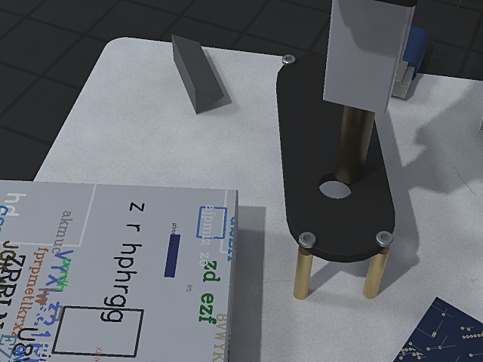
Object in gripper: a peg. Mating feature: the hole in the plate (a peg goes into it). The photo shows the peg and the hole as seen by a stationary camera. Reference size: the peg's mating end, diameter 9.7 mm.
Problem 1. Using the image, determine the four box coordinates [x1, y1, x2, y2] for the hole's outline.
[318, 172, 353, 198]
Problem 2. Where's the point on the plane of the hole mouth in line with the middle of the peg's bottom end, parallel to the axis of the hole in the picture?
x=348, y=173
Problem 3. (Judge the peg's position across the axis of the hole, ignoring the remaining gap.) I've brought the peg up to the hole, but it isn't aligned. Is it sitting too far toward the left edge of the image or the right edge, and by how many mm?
The right edge, 3.4 mm
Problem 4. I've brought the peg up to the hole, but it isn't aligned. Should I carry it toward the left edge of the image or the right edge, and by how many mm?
The left edge, 3.4 mm
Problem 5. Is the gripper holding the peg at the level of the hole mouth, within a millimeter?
yes
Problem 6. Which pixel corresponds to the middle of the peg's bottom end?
x=348, y=172
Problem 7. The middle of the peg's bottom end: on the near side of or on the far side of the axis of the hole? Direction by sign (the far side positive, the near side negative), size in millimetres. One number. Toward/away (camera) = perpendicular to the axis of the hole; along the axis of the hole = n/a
6.3
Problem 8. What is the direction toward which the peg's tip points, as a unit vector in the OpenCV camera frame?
[0.01, 0.60, 0.80]
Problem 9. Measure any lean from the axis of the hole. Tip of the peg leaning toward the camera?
No
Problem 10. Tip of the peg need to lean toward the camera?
Yes
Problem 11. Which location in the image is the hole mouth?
x=335, y=185
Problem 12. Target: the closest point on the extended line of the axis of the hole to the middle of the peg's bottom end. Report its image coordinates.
x=336, y=184
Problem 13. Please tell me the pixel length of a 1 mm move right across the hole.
3.0
